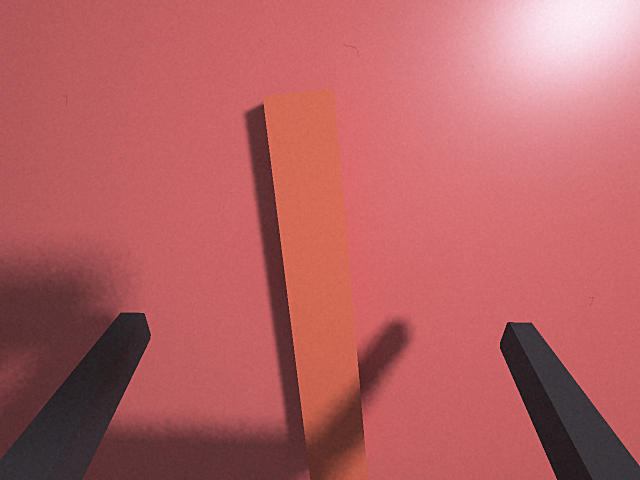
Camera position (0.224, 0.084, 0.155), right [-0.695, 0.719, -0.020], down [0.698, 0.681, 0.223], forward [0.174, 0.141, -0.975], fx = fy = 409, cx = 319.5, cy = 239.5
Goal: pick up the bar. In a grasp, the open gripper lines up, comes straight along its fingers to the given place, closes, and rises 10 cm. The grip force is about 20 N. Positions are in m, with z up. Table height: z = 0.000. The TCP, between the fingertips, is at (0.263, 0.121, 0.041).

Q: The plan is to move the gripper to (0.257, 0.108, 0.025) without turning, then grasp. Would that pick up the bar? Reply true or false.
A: false
